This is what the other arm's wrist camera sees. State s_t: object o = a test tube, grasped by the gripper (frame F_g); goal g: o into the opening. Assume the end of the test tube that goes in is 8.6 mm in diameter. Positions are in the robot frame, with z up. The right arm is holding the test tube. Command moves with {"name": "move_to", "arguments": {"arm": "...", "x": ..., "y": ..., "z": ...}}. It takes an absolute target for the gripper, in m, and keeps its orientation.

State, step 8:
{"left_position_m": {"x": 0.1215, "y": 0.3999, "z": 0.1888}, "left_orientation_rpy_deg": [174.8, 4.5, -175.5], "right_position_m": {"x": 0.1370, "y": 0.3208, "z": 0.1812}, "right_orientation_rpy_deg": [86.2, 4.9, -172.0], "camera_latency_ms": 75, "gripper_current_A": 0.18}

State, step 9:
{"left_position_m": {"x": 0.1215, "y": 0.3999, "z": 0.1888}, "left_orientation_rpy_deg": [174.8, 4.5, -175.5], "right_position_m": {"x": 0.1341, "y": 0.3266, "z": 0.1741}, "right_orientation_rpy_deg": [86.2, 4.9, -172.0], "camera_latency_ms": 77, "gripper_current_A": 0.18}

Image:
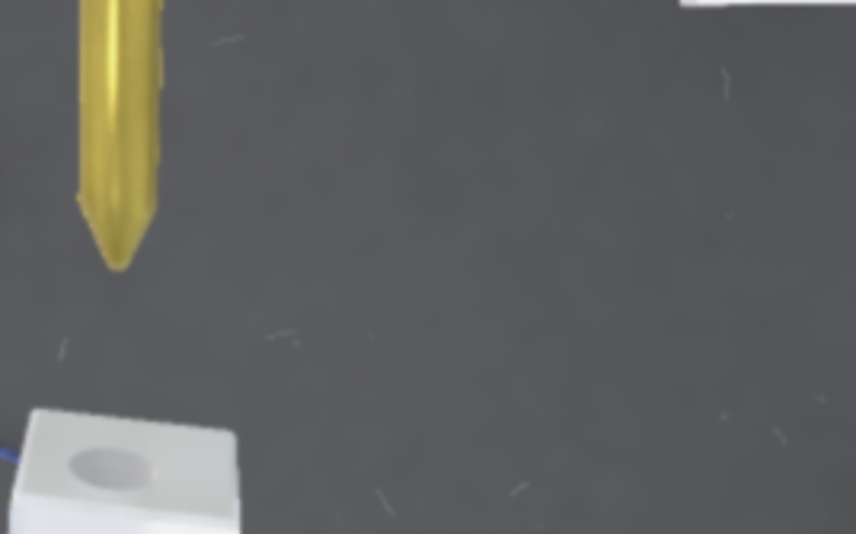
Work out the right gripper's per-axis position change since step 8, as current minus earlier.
{"x": -0.0029, "y": 0.0058, "z": -0.0071}
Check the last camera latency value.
77 ms
